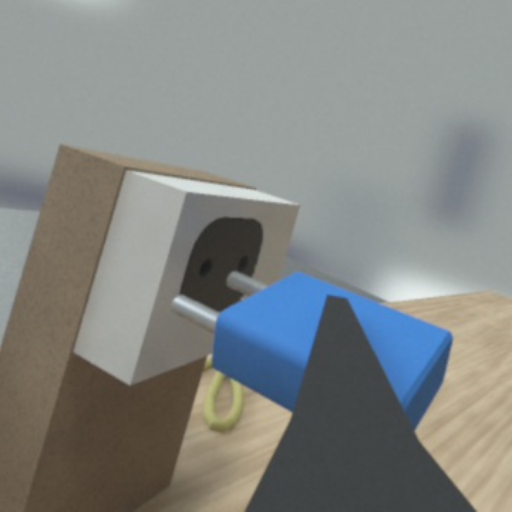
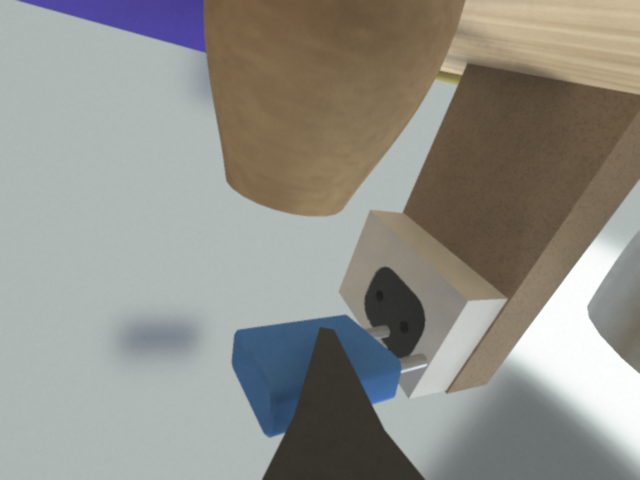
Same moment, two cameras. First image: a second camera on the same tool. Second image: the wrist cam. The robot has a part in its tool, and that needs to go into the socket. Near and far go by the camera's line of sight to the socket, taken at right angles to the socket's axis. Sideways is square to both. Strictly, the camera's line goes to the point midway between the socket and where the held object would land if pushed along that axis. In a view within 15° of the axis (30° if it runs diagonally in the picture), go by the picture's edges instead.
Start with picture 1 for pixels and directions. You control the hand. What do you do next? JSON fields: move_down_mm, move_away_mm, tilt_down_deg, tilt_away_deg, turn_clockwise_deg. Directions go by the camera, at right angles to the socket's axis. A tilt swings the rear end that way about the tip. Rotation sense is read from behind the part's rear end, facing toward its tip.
{"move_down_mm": -7.7, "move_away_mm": 17.9, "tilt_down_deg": -1, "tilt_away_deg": 4, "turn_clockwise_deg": 15}
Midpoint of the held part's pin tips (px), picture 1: (205, 290)
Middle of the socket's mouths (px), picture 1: (225, 266)
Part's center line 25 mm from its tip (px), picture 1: (288, 328)
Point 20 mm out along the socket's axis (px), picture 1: (283, 290)
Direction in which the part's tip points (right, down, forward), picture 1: [-0.86, -0.23, 0.46]
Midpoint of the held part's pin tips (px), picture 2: (404, 344)
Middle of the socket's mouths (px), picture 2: (391, 310)
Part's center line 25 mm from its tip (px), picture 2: (347, 356)
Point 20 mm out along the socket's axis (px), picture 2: (350, 313)
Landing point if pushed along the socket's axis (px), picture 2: (421, 342)
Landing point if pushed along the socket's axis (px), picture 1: (180, 278)
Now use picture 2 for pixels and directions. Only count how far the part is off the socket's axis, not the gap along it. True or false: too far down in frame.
True
